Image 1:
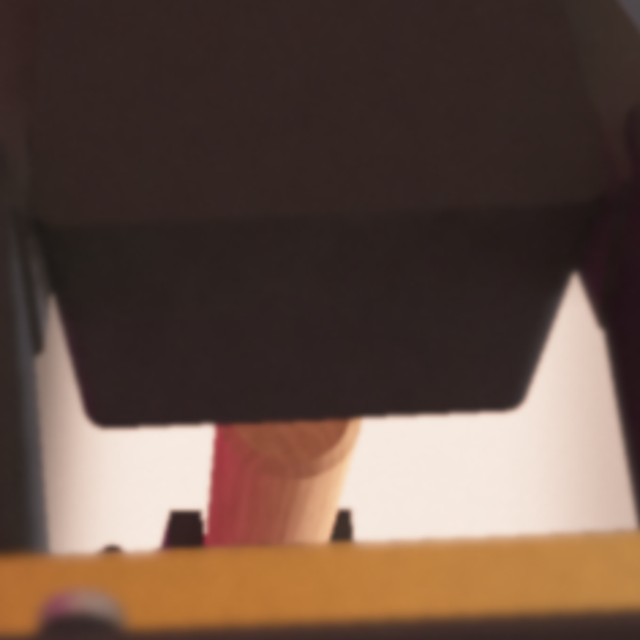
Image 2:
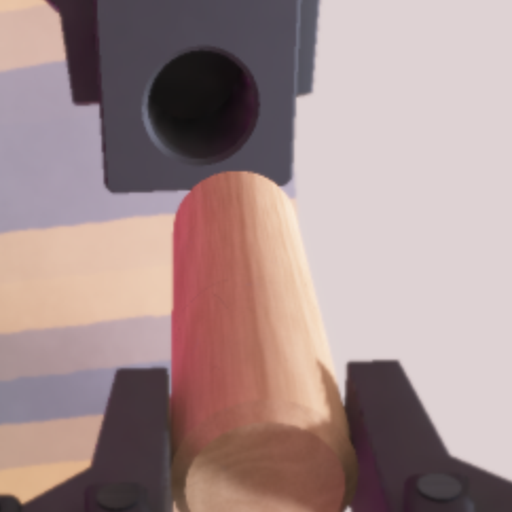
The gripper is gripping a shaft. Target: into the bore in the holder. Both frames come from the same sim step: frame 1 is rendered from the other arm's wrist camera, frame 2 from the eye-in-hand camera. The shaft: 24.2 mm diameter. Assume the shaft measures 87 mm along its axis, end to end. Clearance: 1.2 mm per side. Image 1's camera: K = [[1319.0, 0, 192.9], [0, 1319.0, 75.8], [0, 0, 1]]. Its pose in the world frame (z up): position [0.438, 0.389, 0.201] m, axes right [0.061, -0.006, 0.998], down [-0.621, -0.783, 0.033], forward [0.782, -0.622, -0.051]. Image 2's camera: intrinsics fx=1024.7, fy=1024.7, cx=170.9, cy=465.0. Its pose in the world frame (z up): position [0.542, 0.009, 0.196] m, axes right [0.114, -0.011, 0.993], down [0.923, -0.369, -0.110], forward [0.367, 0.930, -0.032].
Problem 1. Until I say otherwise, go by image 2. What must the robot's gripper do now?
Tilt the shaft's back end 4° right, pivoting on its tip. Move the shaft 4.4 mm closer to the camera. Then slide it straight in.
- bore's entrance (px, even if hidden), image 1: [293, 207]
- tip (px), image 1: [290, 403]
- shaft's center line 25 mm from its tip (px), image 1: [278, 463]
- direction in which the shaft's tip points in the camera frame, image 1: [0.02, -0.62, -0.78]
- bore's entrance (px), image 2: [201, 107]
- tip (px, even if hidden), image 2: [234, 228]
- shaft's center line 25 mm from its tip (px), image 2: [240, 282]
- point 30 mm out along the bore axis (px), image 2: [212, 146]
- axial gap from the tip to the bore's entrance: 66.7 mm
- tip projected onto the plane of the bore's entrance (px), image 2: [205, 125]
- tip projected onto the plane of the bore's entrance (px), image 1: [298, 177]
